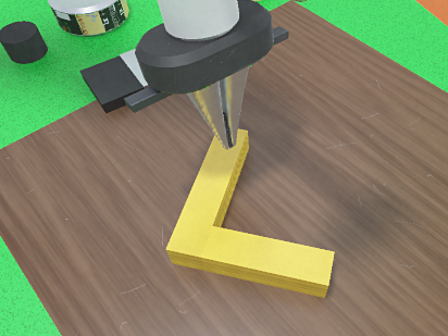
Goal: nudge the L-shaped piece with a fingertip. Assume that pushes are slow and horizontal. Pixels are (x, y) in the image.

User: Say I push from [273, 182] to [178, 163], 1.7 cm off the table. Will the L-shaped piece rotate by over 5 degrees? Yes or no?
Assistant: Yes
